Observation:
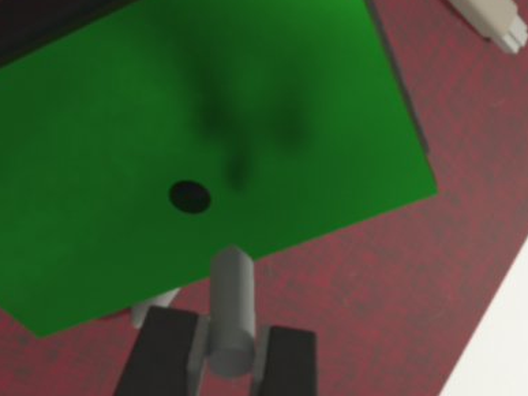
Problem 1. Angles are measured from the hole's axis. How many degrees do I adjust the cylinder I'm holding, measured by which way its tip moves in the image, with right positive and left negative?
3°
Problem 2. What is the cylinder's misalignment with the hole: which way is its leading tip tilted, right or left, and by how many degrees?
Left, 3 degrees
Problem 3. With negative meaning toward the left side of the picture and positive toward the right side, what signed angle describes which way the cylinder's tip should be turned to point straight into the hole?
+3°
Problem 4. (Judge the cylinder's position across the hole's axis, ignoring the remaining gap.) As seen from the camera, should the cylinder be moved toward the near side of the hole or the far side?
near
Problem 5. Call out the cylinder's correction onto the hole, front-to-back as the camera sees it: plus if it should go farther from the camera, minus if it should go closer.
-3.4 mm
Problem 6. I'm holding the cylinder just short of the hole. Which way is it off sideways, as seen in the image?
Right.
